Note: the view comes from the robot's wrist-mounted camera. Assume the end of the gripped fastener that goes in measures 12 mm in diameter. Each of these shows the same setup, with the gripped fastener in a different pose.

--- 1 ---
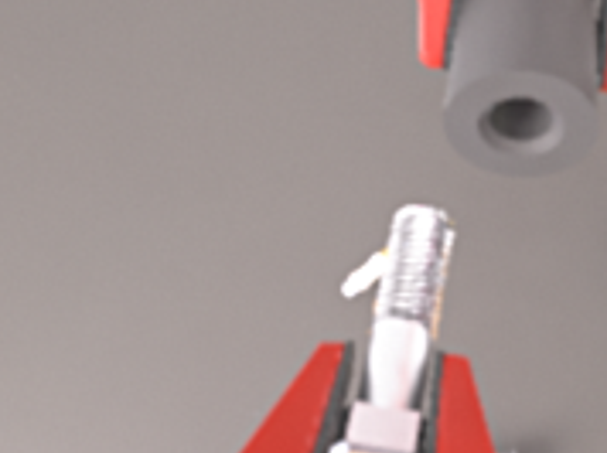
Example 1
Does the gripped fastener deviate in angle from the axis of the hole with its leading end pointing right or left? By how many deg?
right, 3 deg

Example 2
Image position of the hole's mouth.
[520, 127]

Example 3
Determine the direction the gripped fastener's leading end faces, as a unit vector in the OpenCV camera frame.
[0.10, -0.71, 0.70]

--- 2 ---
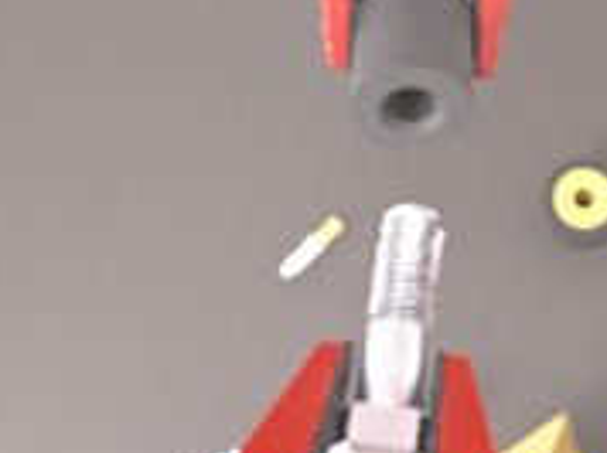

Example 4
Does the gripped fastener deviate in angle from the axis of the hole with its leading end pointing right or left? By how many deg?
right, 6 deg

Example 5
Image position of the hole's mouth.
[412, 111]

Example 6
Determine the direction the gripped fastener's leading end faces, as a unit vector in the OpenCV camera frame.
[0.05, -0.71, 0.70]

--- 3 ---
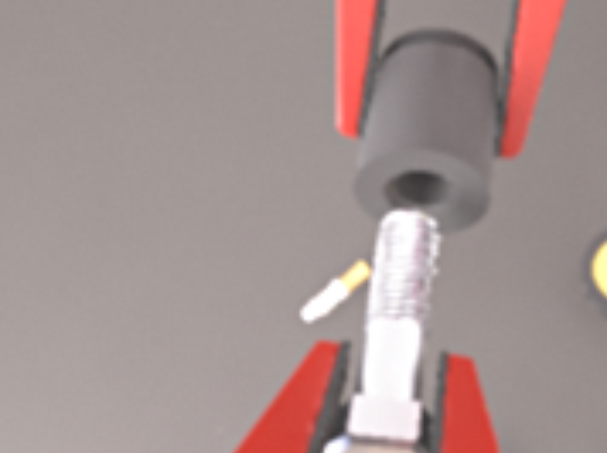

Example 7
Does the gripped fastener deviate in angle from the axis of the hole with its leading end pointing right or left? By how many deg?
left, 1 deg

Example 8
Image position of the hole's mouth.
[421, 195]

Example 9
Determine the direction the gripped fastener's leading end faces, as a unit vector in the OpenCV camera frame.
[0.03, -0.66, 0.75]

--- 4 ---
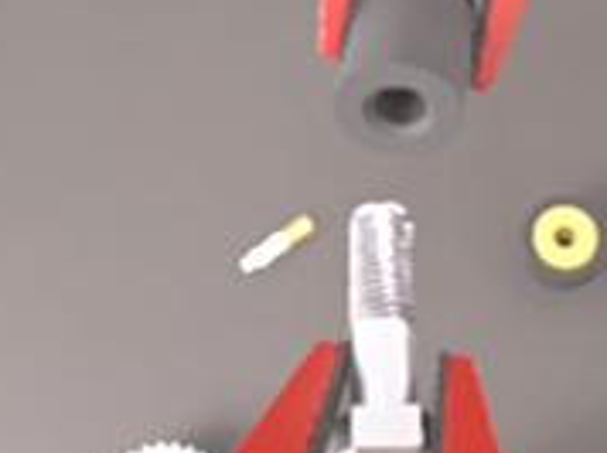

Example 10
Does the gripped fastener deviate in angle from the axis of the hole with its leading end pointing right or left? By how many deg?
left, 9 deg

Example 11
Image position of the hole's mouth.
[398, 112]

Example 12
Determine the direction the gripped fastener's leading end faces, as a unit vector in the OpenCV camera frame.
[-0.09, -0.73, 0.68]

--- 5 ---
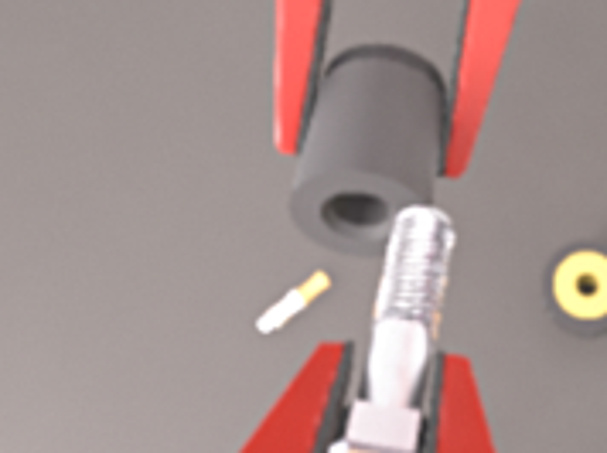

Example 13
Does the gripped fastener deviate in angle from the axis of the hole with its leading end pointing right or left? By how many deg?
right, 3 deg

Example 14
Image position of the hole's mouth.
[359, 216]

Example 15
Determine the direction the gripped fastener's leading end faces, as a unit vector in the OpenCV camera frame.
[0.10, -0.70, 0.71]

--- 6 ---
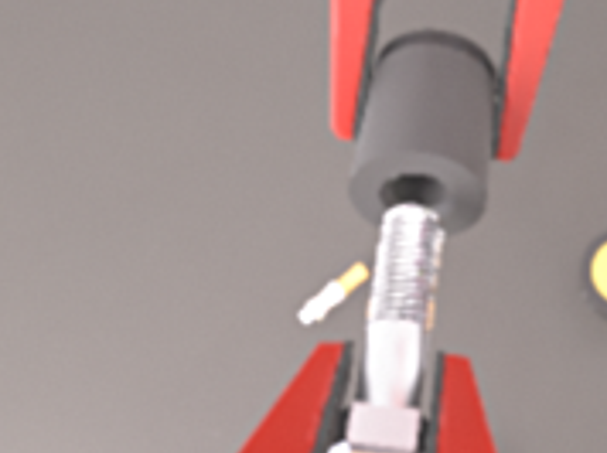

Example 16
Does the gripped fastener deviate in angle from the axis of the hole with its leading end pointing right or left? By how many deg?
0 deg

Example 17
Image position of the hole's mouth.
[417, 197]

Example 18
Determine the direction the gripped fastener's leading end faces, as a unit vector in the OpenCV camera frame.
[0.05, -0.71, 0.70]

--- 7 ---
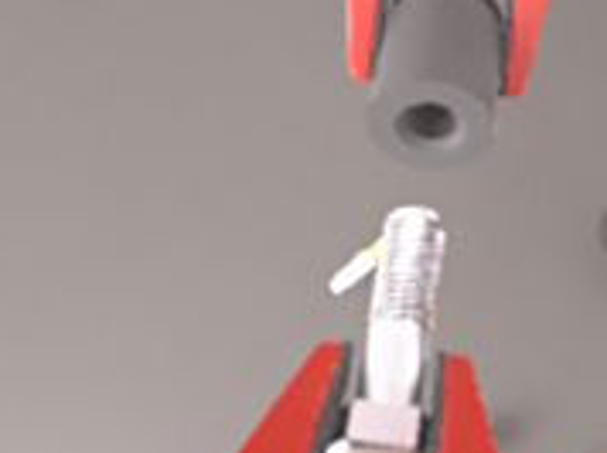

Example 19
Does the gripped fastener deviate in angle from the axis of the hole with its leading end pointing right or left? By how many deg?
0 deg

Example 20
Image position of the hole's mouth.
[430, 128]

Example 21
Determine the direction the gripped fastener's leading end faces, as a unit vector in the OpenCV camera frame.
[0.06, -0.69, 0.72]
